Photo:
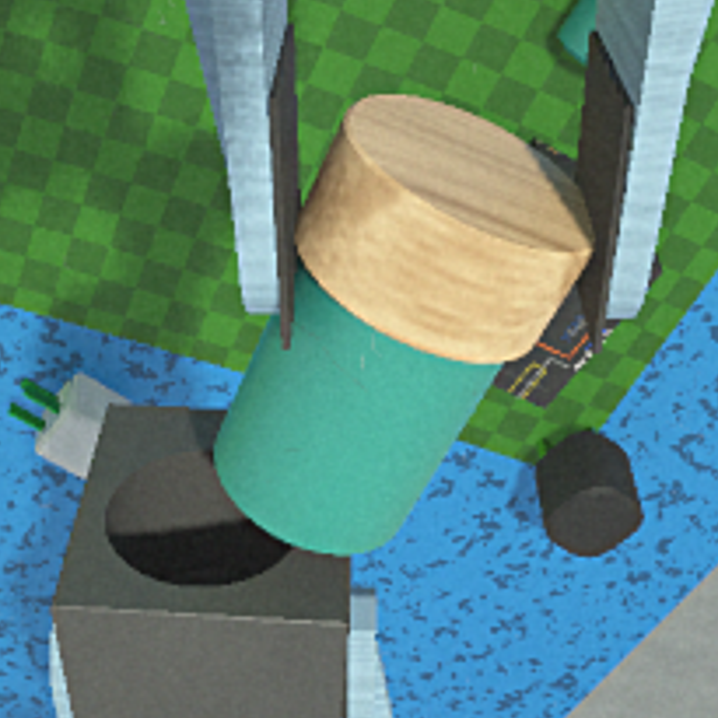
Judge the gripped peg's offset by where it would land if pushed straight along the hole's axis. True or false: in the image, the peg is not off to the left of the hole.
True
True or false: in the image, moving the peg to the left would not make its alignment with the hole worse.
True
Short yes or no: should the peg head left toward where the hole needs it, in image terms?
Yes
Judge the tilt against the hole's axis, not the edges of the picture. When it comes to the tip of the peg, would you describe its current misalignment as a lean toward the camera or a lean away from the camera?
Away
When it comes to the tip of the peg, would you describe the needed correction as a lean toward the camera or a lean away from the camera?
Toward
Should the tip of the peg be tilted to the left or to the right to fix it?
The tip should be tilted to the right.
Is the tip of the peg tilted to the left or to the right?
The tip is tilted to the left.
